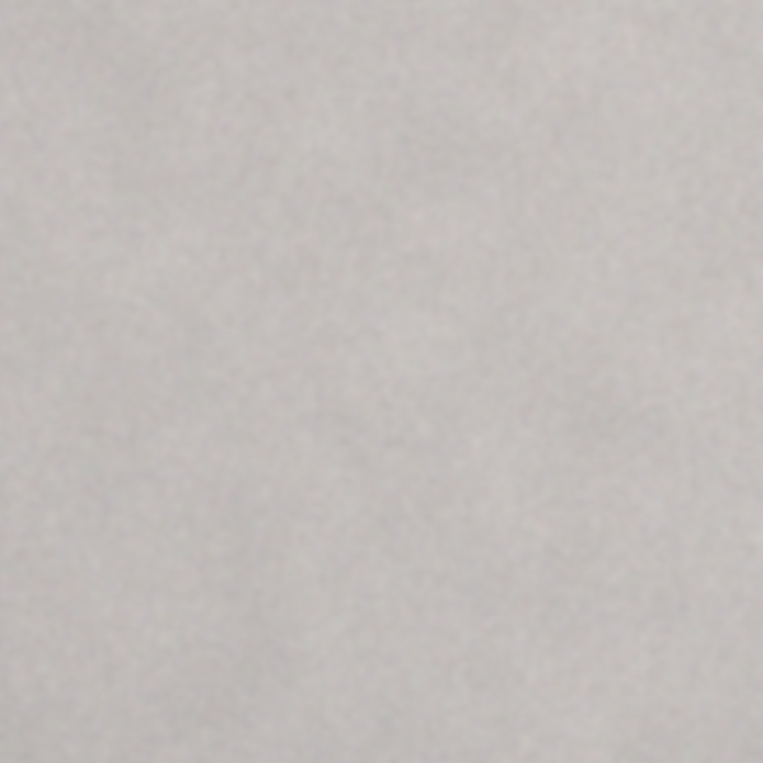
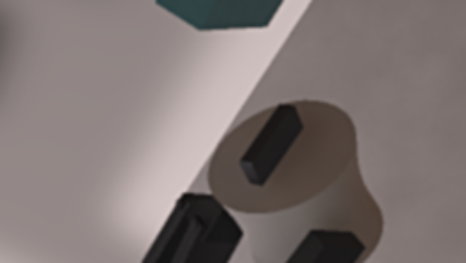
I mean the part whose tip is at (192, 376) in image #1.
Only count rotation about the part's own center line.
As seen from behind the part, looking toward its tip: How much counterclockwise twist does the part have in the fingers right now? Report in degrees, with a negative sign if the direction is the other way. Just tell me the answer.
-32
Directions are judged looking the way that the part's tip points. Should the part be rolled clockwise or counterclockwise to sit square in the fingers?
Counterclockwise
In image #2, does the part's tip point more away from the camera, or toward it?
Toward
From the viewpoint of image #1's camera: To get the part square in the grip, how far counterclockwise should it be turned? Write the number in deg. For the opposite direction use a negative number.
32
